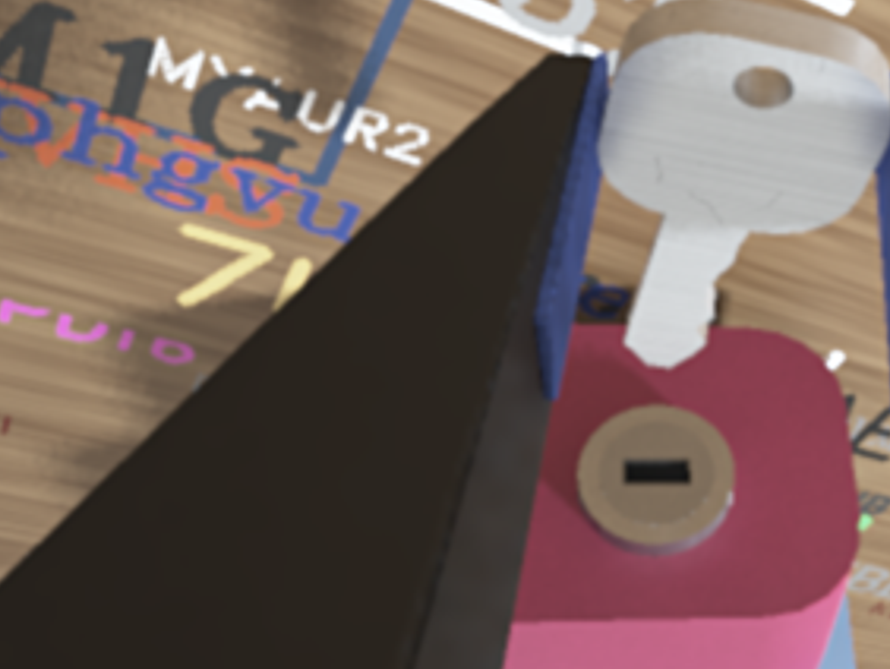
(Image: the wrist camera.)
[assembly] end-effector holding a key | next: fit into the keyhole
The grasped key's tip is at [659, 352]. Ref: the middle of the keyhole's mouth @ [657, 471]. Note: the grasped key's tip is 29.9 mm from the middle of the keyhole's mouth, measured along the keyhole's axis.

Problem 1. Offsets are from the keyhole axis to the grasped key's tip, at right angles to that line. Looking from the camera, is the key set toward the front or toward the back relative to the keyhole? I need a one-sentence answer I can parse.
It is set toward the front.

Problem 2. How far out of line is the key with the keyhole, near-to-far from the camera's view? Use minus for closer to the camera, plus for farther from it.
-6.3 mm

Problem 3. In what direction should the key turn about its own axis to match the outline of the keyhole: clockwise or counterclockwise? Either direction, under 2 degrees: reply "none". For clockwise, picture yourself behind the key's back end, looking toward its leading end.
counterclockwise

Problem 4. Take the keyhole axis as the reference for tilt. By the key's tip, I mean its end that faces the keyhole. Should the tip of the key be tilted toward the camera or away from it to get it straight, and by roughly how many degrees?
Toward the camera, 7°

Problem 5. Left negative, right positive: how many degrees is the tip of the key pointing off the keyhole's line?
-8°

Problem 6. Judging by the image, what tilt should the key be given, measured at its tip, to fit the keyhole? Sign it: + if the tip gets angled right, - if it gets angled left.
8°

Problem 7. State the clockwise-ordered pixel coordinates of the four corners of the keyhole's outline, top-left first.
[623, 459], [690, 459], [690, 483], [623, 484]

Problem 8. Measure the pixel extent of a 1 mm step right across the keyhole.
9.0

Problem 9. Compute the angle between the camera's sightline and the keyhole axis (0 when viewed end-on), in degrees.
32

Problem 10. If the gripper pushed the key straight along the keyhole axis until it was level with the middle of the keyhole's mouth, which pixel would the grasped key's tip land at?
[645, 523]

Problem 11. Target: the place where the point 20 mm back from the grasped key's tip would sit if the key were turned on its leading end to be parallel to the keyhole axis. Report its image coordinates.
[672, 196]
